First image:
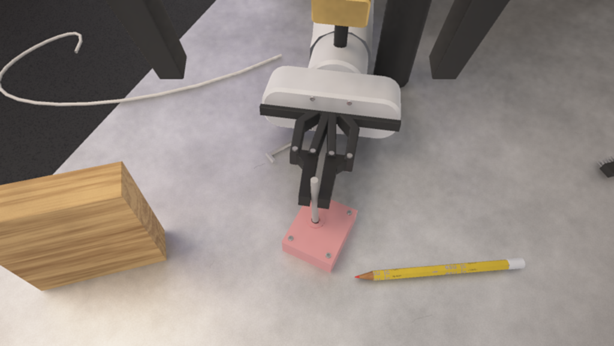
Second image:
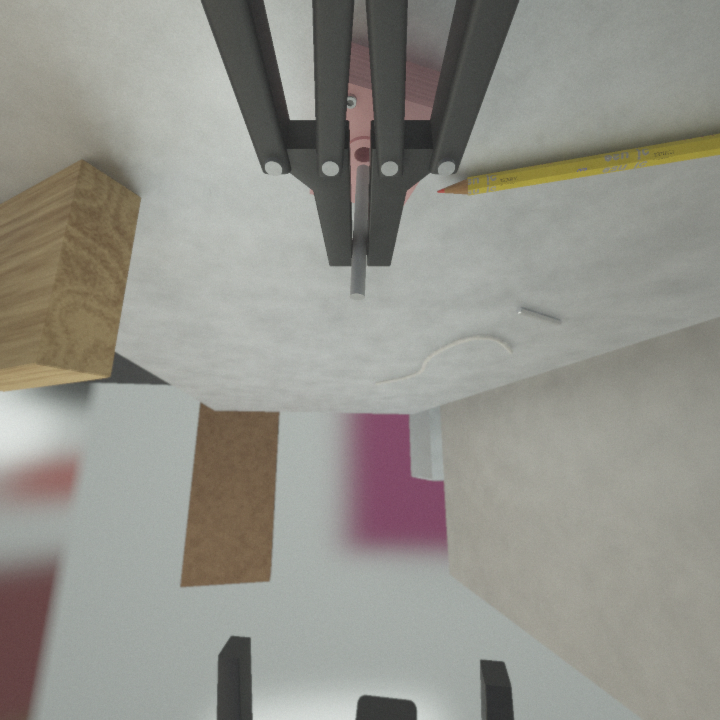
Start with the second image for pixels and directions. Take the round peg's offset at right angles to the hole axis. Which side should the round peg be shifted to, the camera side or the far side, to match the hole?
The camera side, 3 mm.

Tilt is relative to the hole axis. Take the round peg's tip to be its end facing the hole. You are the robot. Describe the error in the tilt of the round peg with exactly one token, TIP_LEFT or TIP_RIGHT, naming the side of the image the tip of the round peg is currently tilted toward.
TIP_RIGHT

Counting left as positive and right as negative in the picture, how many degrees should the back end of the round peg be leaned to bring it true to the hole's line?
-3°
